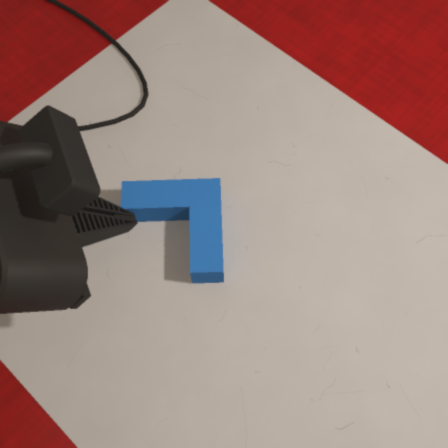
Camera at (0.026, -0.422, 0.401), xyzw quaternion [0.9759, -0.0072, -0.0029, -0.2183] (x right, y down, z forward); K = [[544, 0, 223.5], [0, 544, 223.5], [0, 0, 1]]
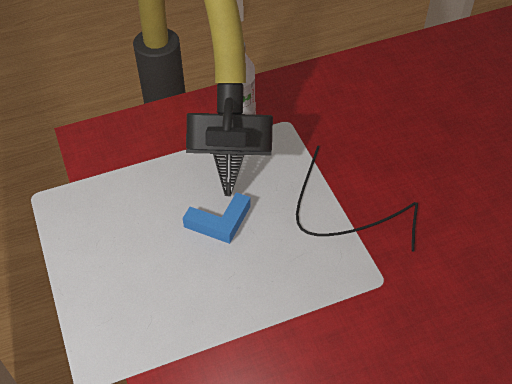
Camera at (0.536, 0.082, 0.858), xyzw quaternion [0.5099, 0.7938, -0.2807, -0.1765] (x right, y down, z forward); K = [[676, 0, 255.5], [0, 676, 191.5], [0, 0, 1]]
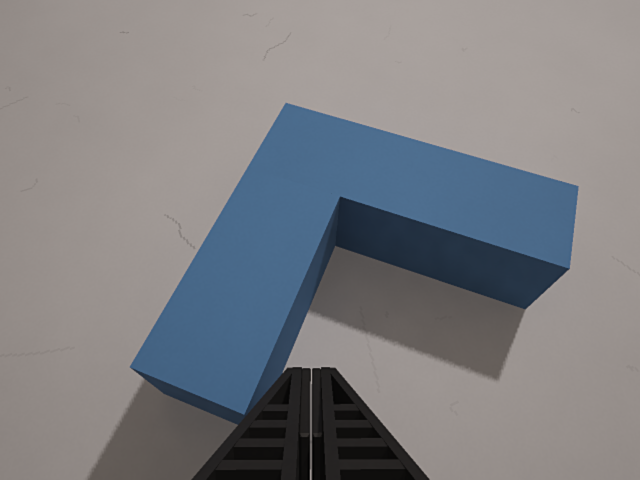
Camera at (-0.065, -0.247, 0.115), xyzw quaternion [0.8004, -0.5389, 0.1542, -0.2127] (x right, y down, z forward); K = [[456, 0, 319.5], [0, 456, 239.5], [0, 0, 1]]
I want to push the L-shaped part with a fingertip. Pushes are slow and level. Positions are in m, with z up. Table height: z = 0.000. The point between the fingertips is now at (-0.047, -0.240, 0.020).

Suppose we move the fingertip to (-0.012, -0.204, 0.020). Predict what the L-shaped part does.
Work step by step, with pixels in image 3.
The push goes from (311, 395) to (233, 205).
In image 3, it goes mostly up.
The center of mass is at (346, 238). Projected to the push's height, it's at (349, 221).
The push's line passes left of the center of mass.
Pushing up, left of the center of mass, turns it clockwise.
Answer: It slides, and turns clockwise by about 40° (seen from above).
